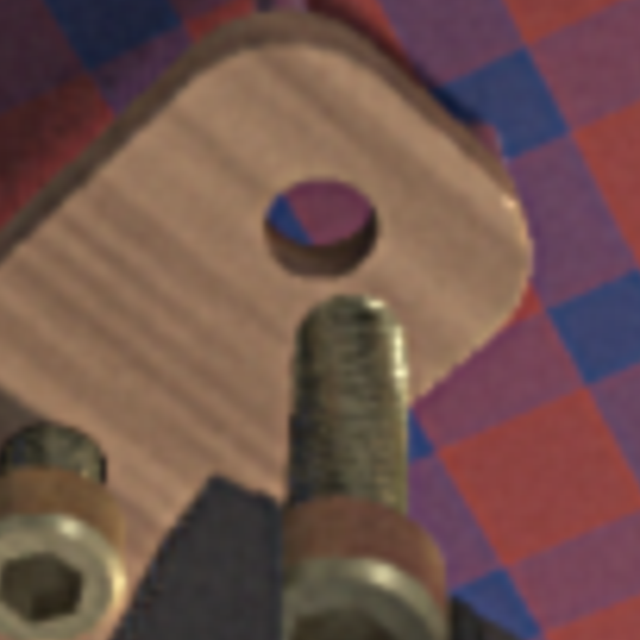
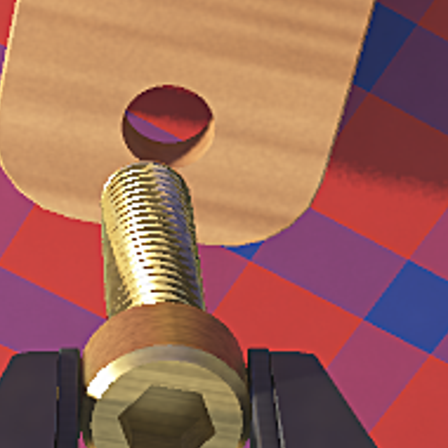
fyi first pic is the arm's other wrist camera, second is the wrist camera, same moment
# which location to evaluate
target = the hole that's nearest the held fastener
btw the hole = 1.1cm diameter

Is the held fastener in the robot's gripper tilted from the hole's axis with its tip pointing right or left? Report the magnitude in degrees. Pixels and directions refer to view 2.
left, 4 deg
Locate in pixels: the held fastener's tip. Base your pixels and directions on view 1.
[350, 340]
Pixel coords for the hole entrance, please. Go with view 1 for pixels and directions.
[321, 229]
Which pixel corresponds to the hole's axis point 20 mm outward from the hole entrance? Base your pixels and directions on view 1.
[329, 342]
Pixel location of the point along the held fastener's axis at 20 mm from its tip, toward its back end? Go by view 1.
[346, 466]
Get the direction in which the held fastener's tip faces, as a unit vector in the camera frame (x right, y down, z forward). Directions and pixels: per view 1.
[0.04, -0.51, 0.86]
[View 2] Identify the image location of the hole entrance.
[168, 127]
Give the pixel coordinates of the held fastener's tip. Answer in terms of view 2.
[145, 198]
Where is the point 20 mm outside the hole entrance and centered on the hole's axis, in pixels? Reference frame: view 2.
[166, 209]
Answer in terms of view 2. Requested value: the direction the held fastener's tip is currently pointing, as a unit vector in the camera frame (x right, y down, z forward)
[-0.02, -0.45, 0.89]
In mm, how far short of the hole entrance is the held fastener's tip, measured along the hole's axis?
18 mm
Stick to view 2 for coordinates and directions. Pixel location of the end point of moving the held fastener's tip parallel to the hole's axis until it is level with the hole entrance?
[148, 127]
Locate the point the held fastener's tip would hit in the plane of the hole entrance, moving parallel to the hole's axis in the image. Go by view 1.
[341, 241]
